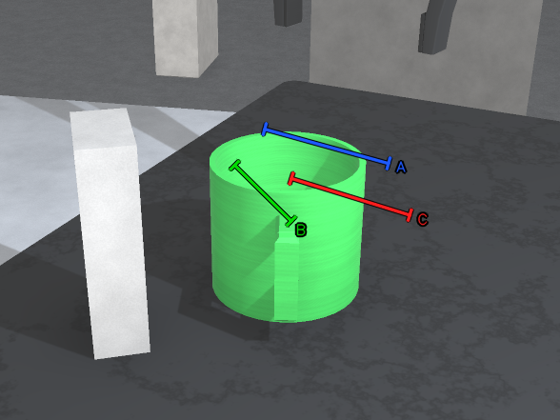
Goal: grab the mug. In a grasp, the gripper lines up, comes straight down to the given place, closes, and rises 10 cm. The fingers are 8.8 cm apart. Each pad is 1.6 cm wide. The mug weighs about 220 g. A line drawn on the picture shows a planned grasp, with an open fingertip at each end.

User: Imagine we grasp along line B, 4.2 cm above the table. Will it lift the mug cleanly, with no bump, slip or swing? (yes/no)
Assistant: yes
